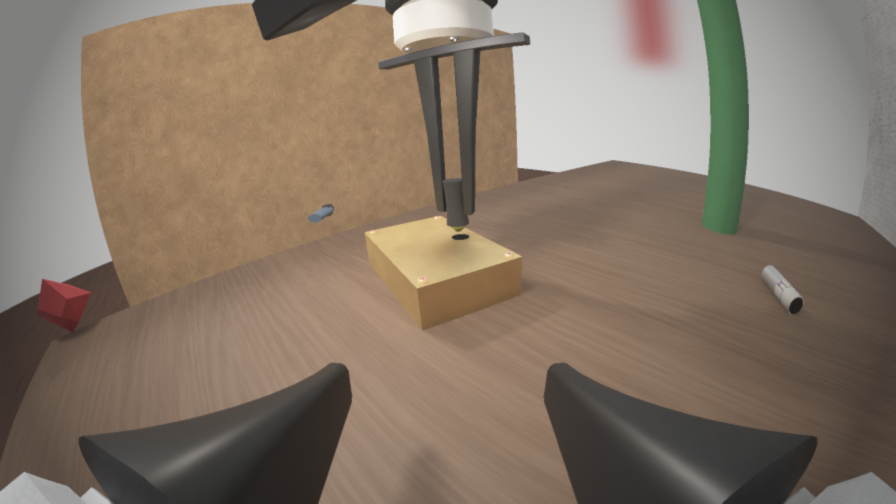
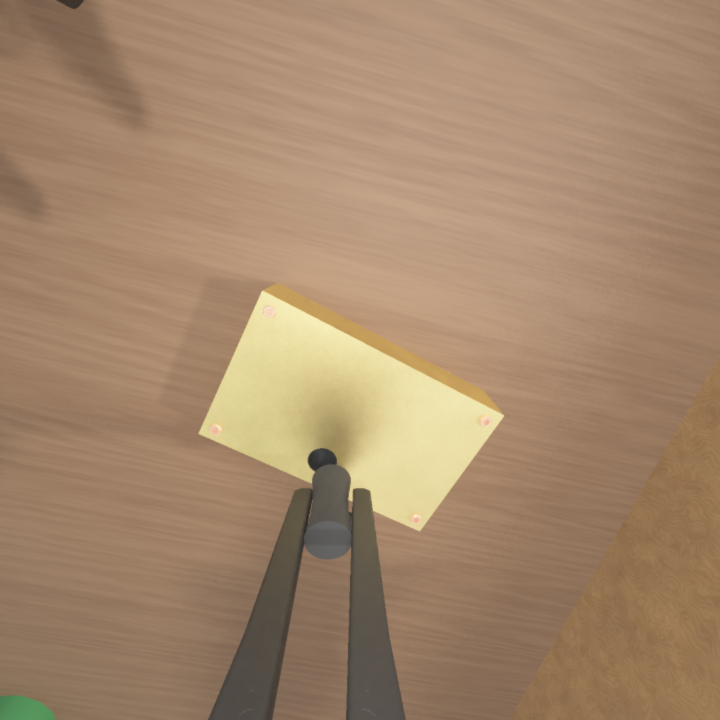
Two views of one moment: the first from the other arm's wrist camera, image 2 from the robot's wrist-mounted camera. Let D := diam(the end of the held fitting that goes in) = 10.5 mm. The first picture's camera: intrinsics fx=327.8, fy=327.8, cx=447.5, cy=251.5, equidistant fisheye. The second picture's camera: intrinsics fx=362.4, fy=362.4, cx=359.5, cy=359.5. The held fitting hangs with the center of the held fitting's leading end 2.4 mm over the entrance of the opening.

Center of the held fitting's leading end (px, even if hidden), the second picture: (332, 473)
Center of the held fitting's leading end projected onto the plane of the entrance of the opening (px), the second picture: (332, 469)
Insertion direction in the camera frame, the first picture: [0.06, 0.92, 0.38]
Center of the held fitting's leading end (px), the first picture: (458, 230)
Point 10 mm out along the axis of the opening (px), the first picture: (459, 222)
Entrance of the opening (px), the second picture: (322, 461)
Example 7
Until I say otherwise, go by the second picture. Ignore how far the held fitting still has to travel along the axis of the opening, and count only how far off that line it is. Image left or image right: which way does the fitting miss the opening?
Image right
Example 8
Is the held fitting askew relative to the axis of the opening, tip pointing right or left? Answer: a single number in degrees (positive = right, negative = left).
-2
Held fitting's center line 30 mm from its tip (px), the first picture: (454, 188)
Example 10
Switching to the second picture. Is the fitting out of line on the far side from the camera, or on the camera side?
On the far side from the camera, 3.5 mm.
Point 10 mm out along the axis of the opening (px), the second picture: (319, 475)
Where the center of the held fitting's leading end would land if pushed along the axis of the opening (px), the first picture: (458, 234)
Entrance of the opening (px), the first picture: (460, 236)
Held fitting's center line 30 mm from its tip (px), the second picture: (328, 527)
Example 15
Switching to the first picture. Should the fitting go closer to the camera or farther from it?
Closer
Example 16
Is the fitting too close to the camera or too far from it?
Too far
